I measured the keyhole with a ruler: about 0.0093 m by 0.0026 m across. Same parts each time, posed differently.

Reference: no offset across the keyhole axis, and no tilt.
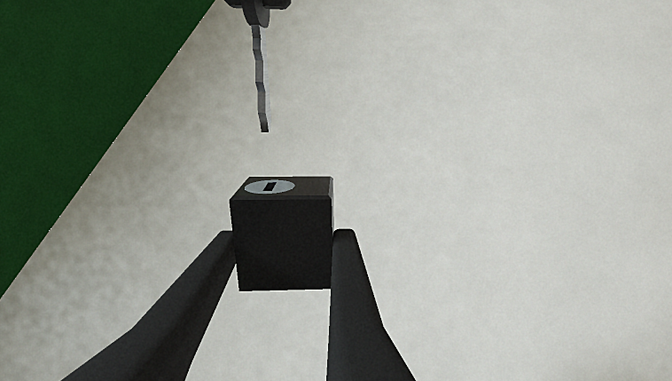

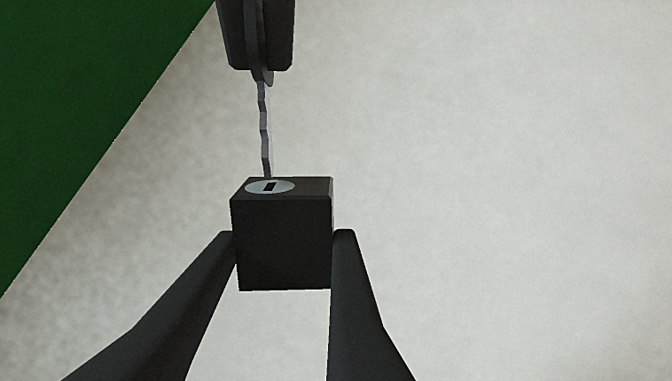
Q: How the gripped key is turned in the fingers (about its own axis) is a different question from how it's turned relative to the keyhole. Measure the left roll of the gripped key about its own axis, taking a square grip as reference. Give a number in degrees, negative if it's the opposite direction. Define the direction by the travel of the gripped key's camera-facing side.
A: +1

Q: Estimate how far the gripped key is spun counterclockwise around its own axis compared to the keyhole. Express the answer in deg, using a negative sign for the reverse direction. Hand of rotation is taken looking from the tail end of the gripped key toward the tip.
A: 0

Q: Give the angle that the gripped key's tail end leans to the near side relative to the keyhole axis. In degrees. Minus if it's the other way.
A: -15

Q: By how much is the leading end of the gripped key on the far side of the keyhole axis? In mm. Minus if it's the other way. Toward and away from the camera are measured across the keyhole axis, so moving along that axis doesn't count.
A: +1.7

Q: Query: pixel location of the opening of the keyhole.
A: [269, 186]

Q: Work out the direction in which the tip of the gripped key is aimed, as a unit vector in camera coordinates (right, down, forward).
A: [0.04, 1.00, 0.08]

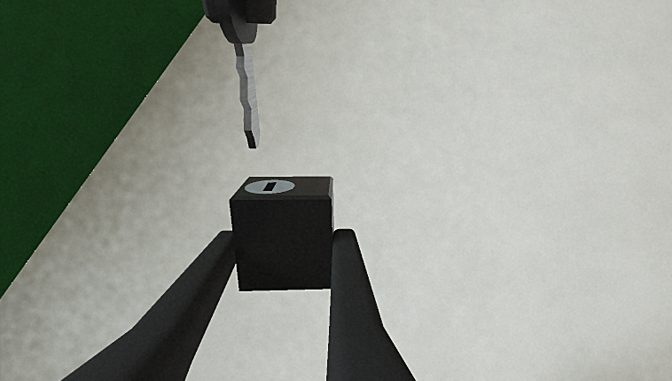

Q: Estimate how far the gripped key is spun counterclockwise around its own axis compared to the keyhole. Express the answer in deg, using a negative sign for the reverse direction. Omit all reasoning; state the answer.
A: -4

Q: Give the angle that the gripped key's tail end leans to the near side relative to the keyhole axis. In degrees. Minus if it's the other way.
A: +3

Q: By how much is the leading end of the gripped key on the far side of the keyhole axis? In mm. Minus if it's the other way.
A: -0.6

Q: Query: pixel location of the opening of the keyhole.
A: [269, 186]

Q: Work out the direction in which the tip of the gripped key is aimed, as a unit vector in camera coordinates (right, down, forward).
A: [-0.01, 0.92, 0.39]

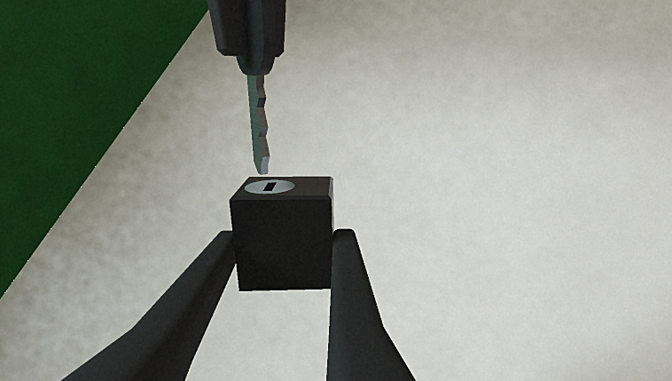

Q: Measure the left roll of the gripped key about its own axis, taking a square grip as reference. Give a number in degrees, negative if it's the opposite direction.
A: 0

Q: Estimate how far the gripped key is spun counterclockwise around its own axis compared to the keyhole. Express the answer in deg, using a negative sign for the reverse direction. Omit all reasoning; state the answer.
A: +30

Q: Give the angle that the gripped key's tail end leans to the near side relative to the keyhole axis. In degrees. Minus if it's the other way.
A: -1

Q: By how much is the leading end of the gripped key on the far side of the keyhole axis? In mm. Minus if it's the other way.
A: -0.5

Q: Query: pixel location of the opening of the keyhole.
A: [269, 186]

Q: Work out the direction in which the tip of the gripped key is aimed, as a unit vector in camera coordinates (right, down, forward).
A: [-0.01, 0.95, 0.32]

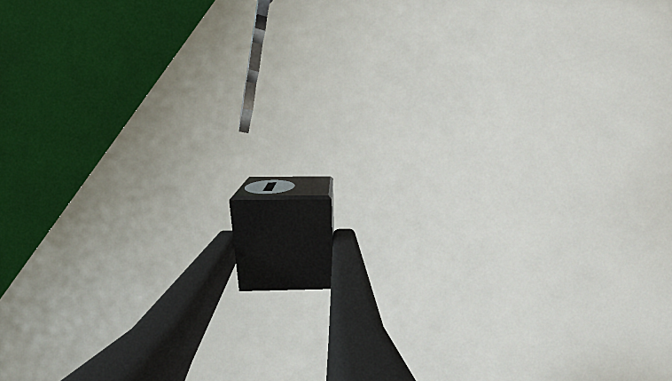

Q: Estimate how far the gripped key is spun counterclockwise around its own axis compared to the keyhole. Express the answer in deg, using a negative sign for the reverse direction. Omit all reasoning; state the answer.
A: +14

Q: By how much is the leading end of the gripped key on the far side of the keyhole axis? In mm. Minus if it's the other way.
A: -23.5

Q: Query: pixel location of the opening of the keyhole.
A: [269, 186]

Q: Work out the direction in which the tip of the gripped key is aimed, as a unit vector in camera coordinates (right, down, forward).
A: [-0.25, 0.92, 0.31]
